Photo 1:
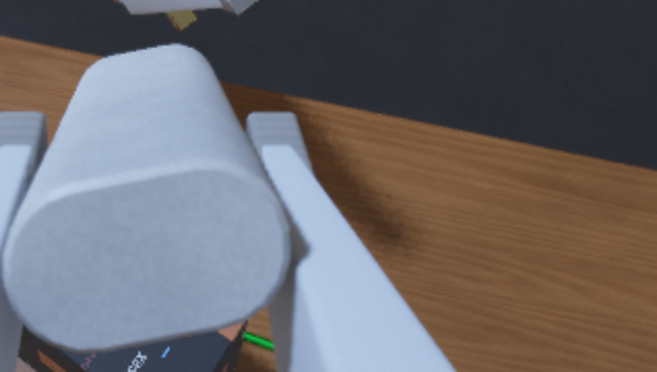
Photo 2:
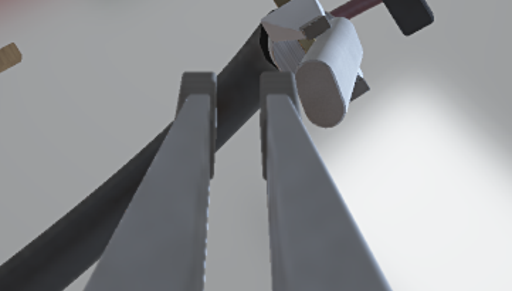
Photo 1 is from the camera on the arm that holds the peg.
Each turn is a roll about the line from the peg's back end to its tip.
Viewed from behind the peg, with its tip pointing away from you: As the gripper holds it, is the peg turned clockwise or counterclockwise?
Counterclockwise
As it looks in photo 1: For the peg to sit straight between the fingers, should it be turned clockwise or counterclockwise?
Clockwise
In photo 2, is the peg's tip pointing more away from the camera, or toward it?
Toward
